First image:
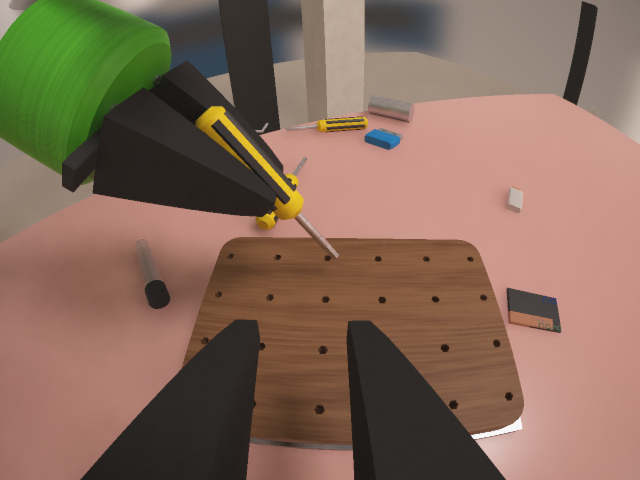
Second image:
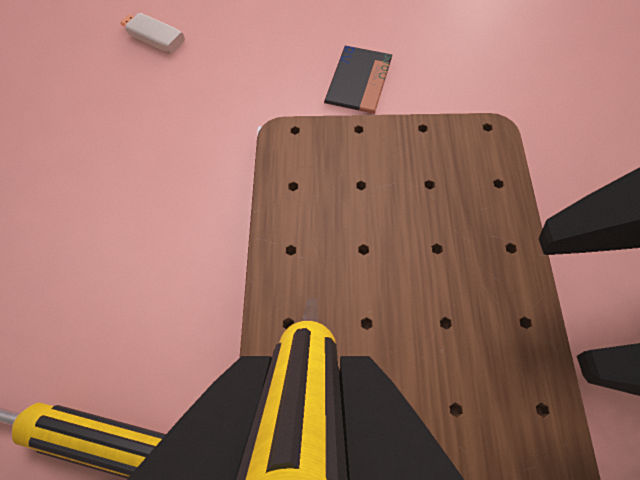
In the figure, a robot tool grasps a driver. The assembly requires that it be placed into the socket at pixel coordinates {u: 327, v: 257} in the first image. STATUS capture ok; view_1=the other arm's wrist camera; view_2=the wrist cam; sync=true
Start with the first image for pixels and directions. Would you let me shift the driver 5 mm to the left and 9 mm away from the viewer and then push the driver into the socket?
Not yet. Swing the driver's rear end 32° to the right, pivoting on its tip. Then make that move, and slide it straight in.
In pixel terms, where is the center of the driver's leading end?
(335, 256)
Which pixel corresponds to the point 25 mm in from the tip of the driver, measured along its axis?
(308, 226)
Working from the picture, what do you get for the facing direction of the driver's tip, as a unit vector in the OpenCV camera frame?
[0.56, 0.60, 0.58]
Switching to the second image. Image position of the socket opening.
(288, 324)
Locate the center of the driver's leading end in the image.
(312, 303)
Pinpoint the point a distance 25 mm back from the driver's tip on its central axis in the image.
(309, 328)
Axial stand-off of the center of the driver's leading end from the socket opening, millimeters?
12 mm
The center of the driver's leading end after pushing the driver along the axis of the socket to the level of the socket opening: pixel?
(313, 311)
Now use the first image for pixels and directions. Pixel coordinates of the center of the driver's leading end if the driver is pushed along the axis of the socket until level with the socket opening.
(335, 270)
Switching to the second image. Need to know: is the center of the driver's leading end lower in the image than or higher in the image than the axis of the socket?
higher
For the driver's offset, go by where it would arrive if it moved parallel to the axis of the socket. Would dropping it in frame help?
Yes
